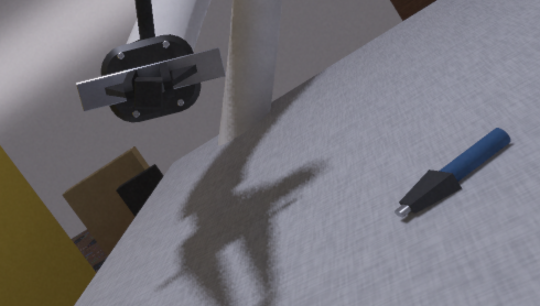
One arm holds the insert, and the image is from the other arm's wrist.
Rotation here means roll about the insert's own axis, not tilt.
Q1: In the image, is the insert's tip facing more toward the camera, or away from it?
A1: Toward

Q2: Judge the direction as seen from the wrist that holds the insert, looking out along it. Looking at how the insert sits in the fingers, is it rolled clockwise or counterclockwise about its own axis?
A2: Counterclockwise

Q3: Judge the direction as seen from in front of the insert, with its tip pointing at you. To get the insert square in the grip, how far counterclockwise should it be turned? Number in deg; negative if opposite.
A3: 15
